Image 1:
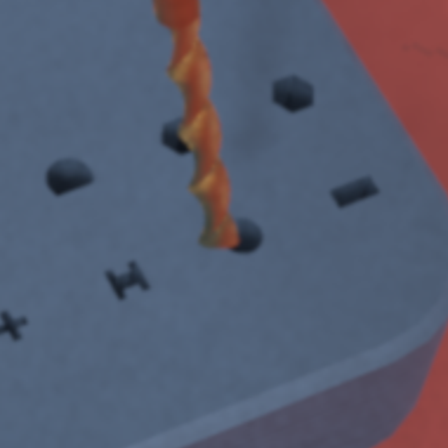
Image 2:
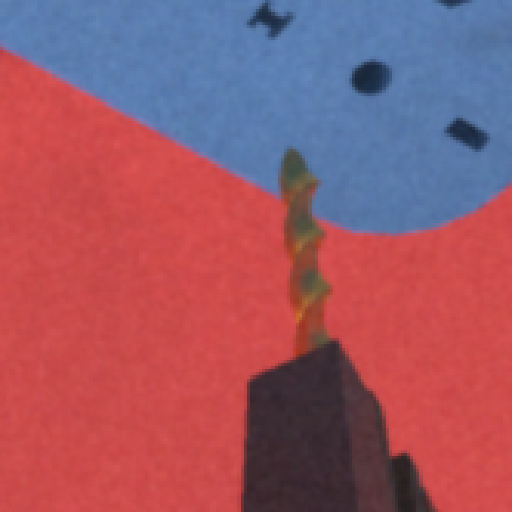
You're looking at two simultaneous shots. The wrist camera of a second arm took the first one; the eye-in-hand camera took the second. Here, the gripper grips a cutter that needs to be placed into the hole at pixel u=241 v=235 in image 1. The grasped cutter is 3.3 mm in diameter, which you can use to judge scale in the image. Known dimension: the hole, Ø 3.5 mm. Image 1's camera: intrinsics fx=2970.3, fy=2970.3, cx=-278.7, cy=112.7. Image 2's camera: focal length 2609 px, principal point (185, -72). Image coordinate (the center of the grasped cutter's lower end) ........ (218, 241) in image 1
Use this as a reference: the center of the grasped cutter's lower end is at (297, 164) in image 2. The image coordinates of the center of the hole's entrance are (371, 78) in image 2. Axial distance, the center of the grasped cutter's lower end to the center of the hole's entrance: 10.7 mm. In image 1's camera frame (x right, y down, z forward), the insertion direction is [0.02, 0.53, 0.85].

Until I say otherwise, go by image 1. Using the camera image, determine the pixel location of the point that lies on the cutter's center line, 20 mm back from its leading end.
(194, 105)
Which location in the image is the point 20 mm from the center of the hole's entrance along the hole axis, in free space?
(274, 107)
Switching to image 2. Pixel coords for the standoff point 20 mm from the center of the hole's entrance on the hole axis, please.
(412, 235)
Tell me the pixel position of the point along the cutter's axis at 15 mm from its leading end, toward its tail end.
(307, 260)
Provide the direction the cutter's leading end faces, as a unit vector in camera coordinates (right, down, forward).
[-0.01, -0.38, 0.92]
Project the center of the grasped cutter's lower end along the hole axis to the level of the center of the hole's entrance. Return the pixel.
(279, 83)
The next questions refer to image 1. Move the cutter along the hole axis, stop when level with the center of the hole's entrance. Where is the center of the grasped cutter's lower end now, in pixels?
(202, 305)
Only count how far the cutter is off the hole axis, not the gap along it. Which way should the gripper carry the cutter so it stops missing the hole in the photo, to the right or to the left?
It should carry it to the right.
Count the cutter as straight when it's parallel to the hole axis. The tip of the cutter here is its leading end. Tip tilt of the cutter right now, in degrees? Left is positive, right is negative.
-12°
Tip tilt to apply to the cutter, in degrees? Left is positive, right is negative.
+12°
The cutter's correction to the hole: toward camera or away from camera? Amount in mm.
Away from camera, 7.4 mm.
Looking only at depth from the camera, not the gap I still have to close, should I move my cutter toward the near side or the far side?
Toward the far side.
